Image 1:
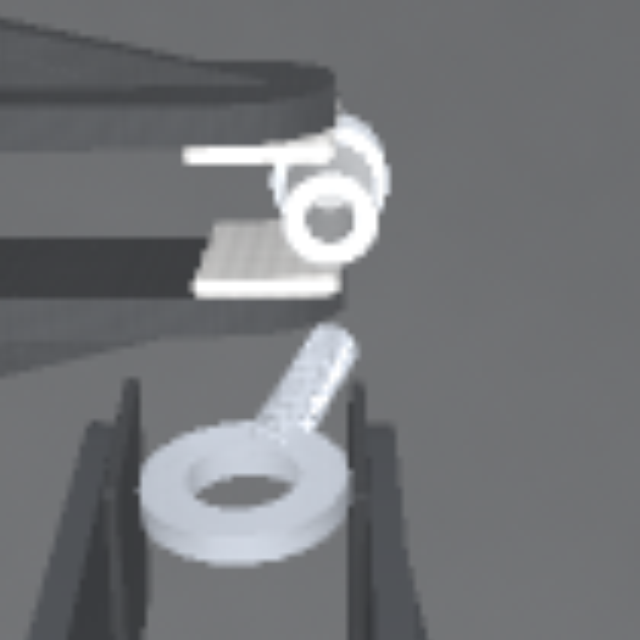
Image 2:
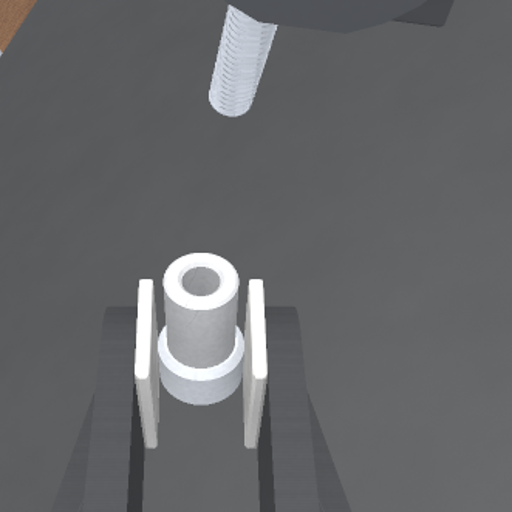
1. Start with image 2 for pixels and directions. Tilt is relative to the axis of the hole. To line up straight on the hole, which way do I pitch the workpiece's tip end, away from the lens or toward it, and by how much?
Toward the lens, 17.6°
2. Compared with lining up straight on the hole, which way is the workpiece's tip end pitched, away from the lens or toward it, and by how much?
Away from the lens, 17.6°
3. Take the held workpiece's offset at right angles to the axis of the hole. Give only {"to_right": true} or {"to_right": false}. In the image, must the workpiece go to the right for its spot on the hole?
{"to_right": false}
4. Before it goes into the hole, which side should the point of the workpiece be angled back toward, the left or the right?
It should be angled back toward the right.
